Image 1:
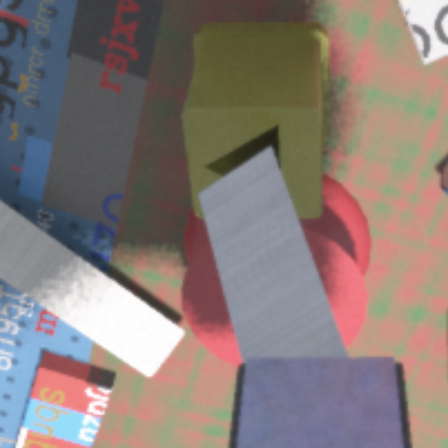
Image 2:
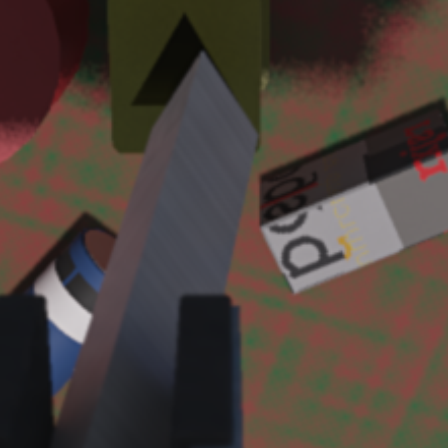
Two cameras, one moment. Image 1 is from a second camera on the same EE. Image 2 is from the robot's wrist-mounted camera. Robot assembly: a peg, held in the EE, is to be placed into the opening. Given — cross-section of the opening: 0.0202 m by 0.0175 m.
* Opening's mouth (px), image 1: (254,166)
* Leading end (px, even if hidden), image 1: (247,184)
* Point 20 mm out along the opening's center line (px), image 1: (249,211)
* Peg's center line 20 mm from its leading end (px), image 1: (266,243)
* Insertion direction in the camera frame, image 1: [-0.02, -0.67, 0.74]
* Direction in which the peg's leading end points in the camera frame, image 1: [-0.25, -0.73, 0.63]
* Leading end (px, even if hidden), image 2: (205,102)
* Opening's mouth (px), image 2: (185,75)
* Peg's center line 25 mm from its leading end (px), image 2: (180,189)
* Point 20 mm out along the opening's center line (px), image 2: (179,111)
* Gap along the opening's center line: 16.2 mm
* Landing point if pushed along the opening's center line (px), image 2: (208,73)
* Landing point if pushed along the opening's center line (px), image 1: (252,149)
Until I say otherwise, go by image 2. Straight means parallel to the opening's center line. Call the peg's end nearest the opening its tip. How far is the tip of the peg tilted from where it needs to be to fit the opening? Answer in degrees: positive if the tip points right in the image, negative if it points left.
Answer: +4.9°
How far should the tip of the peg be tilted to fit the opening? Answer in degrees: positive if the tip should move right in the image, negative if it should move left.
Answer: -4.9°
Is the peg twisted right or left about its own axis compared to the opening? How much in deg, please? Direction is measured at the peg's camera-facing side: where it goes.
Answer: 0.0°
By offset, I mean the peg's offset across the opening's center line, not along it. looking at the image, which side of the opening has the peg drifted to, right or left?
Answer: right
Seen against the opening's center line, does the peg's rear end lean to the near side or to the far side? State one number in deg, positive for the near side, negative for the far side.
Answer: -14.6
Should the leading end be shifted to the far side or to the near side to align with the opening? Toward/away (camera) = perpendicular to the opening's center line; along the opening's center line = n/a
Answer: Far side
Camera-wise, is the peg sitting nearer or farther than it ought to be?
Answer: nearer
